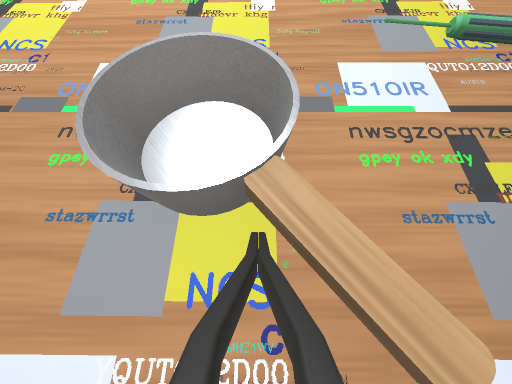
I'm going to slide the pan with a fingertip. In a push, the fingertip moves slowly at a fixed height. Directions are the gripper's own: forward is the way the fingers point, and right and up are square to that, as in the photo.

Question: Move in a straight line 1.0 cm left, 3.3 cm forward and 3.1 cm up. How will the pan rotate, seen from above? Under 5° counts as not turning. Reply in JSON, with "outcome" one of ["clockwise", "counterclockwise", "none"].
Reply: {"outcome": "counterclockwise"}
